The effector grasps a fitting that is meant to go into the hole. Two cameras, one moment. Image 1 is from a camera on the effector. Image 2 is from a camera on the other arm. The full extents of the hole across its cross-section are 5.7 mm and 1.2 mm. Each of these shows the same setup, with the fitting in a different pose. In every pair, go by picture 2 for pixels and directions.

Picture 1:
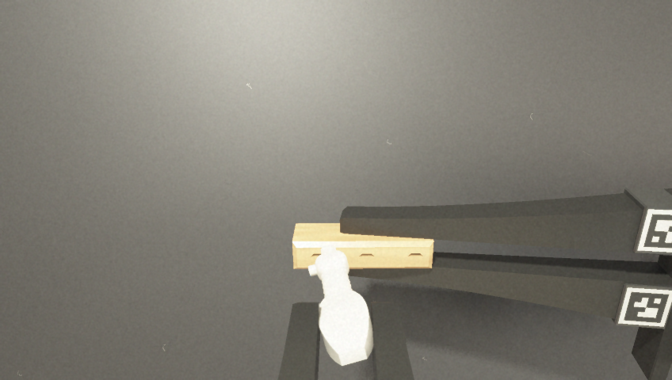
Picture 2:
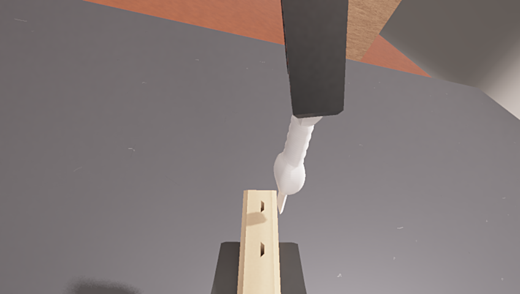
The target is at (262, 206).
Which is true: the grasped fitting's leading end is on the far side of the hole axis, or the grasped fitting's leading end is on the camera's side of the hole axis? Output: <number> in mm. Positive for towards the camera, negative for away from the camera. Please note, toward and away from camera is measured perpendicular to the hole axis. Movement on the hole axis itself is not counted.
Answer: 3.3
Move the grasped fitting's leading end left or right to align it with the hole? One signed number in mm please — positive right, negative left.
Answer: -5.5
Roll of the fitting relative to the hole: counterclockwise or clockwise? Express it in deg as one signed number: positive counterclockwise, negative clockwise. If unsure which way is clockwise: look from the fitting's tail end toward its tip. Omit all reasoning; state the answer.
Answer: 13
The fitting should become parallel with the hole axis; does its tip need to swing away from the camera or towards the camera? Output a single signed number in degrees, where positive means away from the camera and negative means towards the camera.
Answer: -7
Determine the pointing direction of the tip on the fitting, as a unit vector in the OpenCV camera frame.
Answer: [-0.13, 0.72, 0.68]

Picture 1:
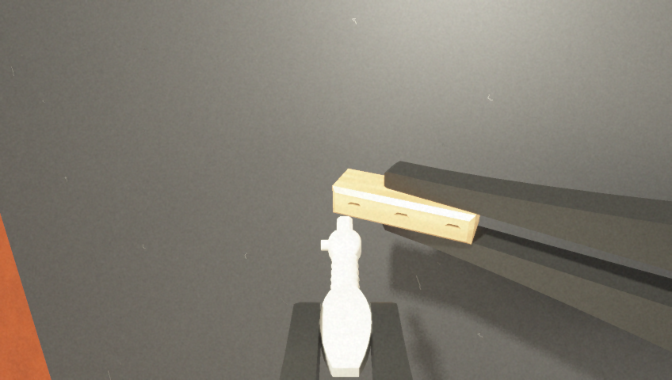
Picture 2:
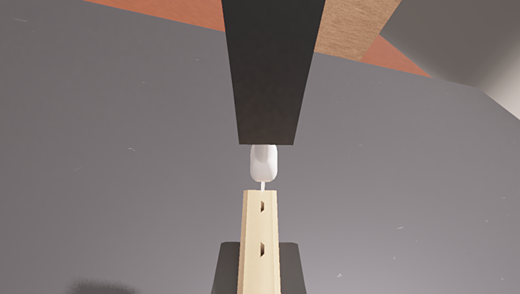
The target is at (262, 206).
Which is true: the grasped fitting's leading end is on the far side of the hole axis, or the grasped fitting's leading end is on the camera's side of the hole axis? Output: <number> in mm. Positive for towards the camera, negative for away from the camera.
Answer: 0.1
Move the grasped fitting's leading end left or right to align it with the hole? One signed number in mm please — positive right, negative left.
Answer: 0.1
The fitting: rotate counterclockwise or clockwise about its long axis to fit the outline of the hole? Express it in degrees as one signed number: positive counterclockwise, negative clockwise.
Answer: 0
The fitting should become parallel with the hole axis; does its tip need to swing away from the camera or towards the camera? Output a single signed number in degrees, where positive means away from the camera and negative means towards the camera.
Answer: -24
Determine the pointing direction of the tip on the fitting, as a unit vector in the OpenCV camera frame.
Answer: [-0.01, 0.51, 0.86]
